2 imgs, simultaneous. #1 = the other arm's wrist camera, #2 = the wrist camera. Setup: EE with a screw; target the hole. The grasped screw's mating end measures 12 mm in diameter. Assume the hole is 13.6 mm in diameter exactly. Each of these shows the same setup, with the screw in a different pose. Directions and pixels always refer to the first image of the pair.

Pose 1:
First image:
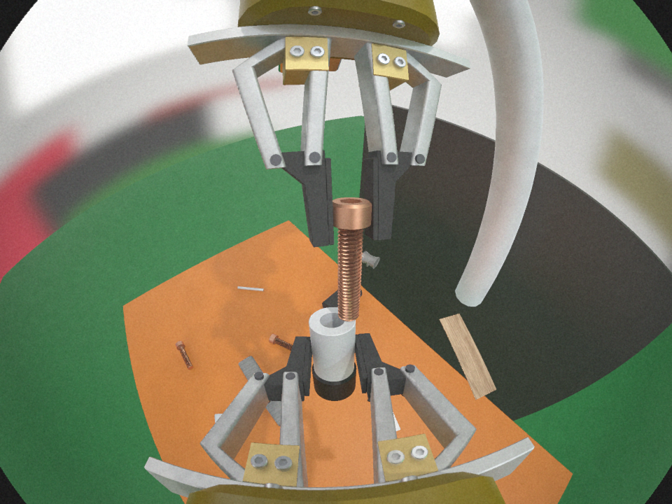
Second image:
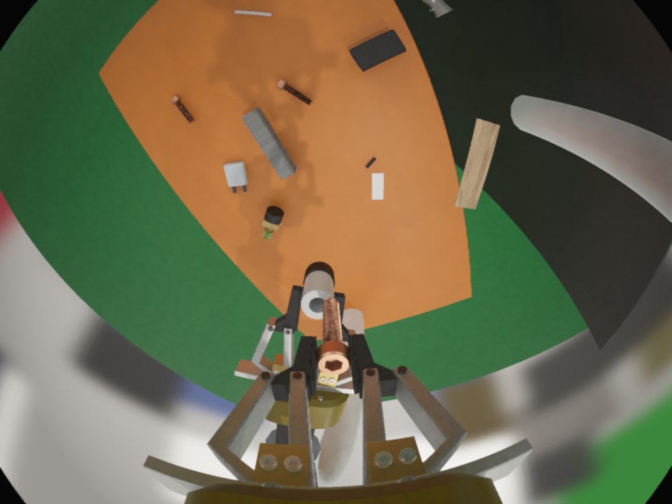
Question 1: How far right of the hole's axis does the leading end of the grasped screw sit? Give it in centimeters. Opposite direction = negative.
0.9

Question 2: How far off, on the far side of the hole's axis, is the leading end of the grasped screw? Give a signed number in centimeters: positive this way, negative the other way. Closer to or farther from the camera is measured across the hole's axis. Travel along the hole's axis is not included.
0.4
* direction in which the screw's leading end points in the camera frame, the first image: [0.01, 0.90, 0.44]

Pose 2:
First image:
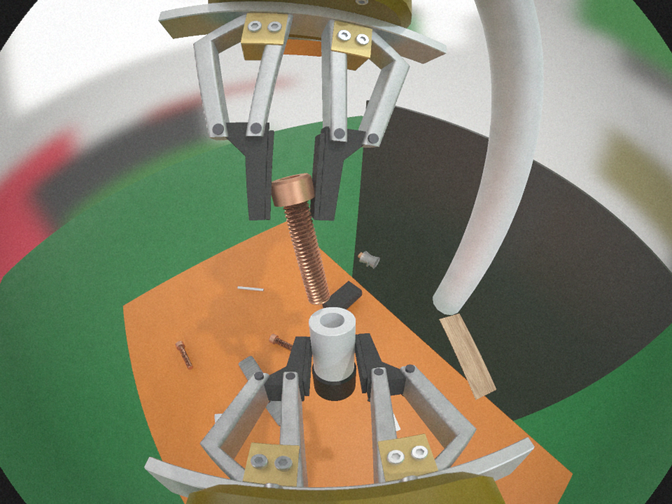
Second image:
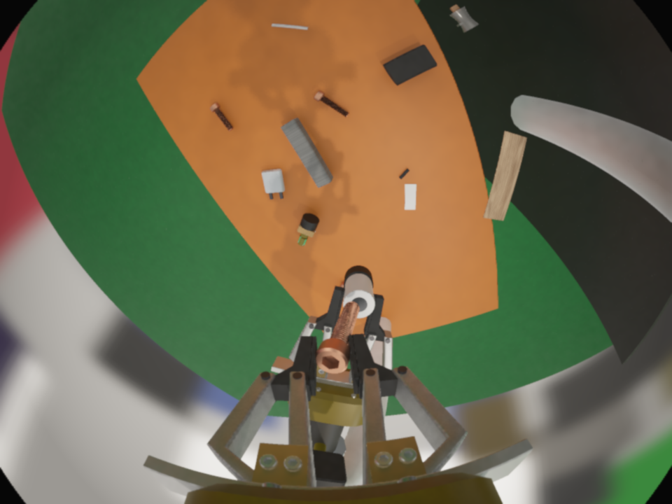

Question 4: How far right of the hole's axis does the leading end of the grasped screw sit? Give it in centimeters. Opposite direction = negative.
-0.6

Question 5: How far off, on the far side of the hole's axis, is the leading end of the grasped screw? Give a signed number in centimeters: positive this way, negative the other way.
0.3
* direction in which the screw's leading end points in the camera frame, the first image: [0.18, 0.88, 0.44]

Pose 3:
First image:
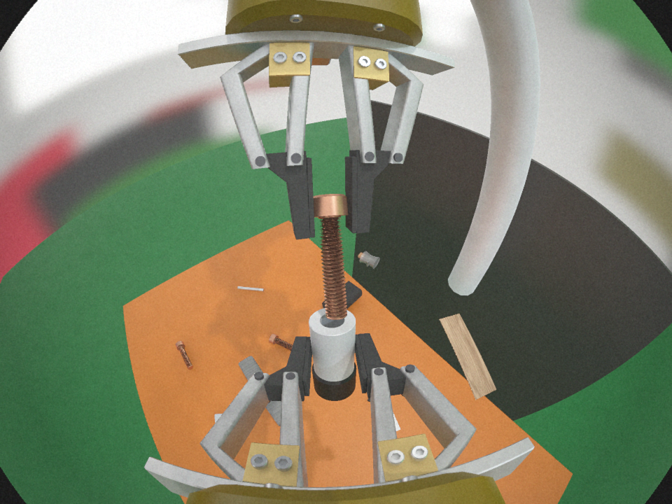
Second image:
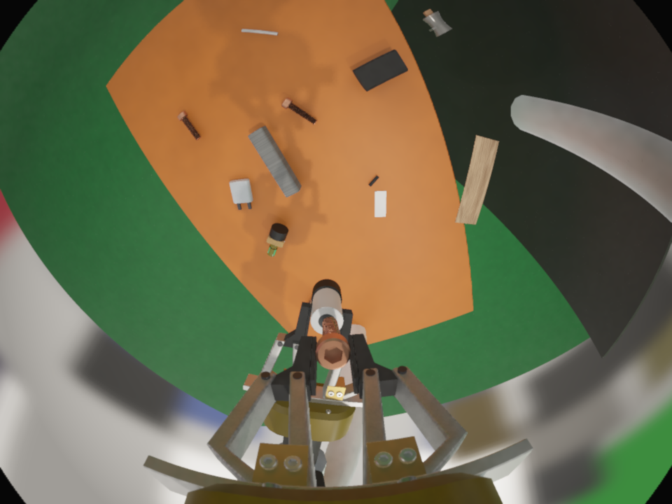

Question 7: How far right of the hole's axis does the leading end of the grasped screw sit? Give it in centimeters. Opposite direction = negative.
0.2

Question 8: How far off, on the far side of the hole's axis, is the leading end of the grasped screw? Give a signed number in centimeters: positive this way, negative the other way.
0.0
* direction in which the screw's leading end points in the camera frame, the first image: [0.07, 0.99, 0.15]

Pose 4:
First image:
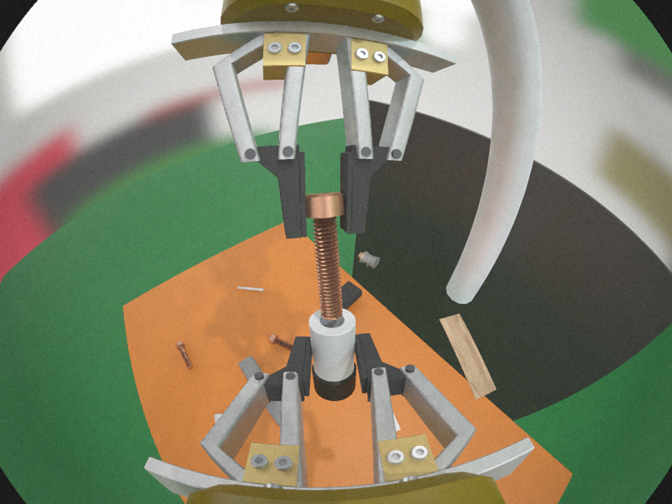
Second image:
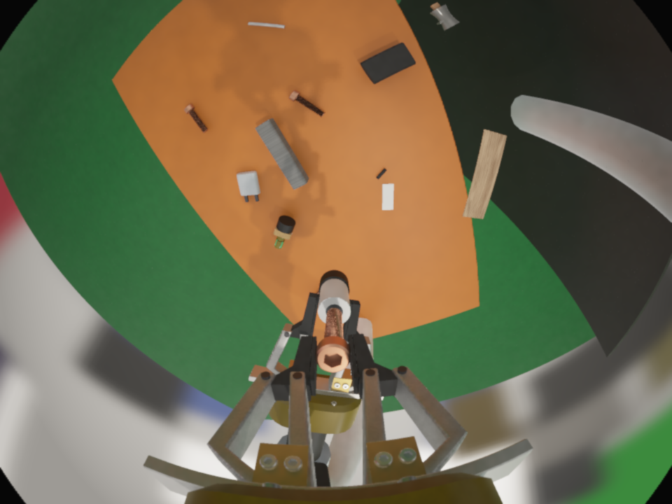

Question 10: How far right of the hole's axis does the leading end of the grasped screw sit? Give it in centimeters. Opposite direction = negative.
0.0

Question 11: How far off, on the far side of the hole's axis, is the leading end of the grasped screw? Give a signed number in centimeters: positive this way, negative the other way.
0.0
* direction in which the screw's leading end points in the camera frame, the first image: [0.06, 0.96, 0.29]

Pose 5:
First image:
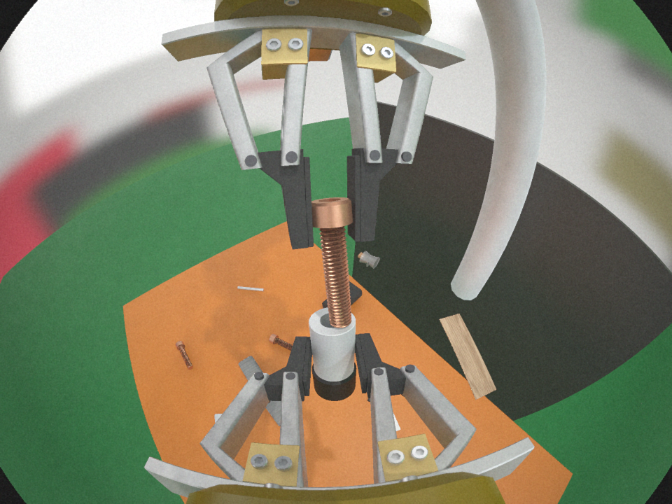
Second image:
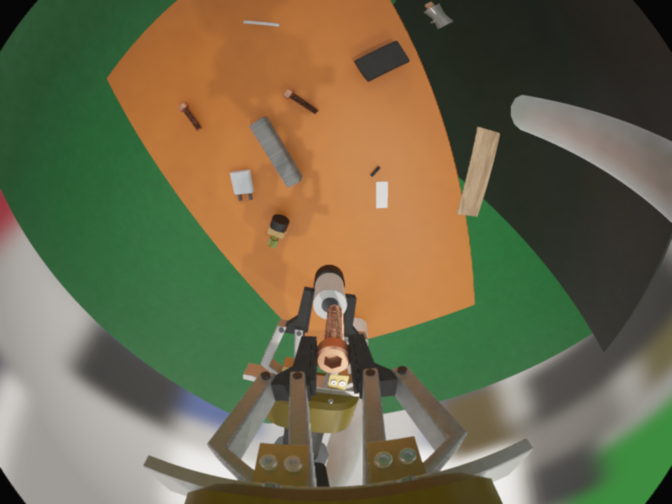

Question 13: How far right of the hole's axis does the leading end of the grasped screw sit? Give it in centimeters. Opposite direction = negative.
0.5

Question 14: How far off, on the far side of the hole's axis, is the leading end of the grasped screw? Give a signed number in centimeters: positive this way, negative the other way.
-0.4
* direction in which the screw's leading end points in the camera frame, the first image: [0.08, 0.93, 0.36]

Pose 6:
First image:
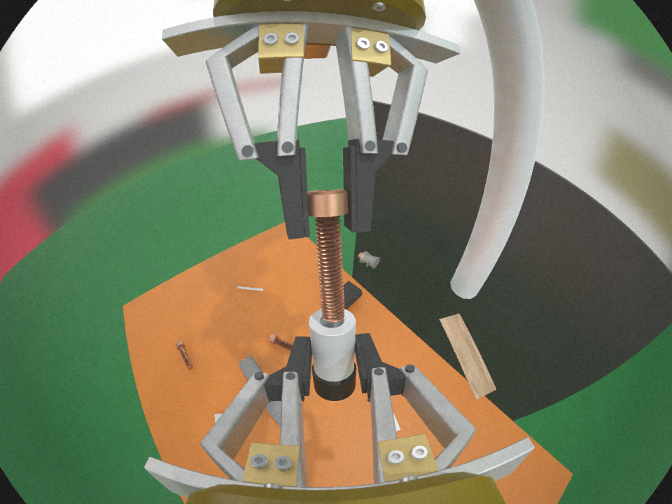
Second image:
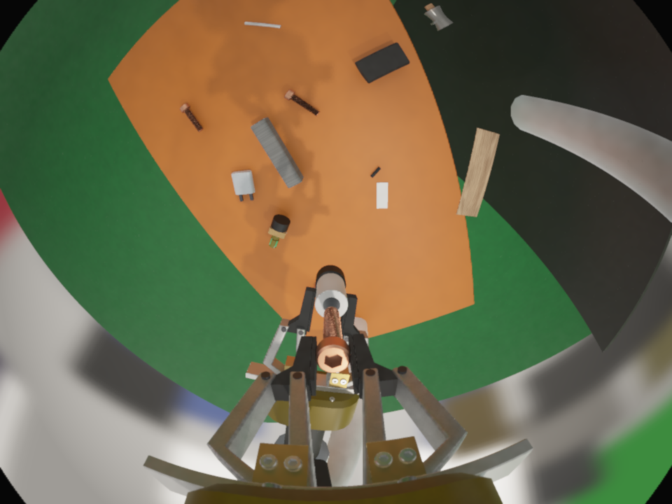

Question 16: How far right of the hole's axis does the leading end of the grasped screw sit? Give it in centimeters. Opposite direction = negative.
0.1

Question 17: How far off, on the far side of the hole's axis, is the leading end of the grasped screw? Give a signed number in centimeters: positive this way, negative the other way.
-0.4
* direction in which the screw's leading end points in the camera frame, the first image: [0.05, 0.95, 0.32]
